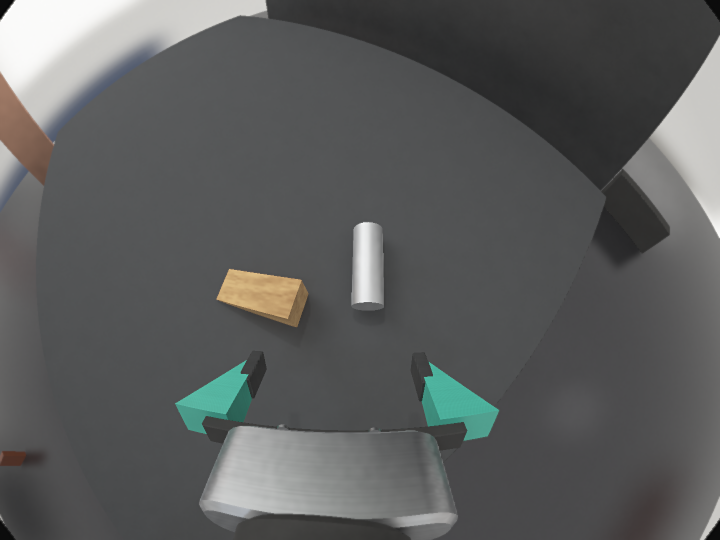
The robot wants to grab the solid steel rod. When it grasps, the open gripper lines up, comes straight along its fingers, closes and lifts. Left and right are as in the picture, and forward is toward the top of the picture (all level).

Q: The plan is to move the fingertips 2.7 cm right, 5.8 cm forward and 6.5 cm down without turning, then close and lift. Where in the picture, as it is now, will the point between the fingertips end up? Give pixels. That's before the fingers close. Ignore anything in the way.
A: (375, 298)

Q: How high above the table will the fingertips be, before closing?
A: 0.9 cm

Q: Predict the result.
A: It's held firmly, and lifts cleanly.
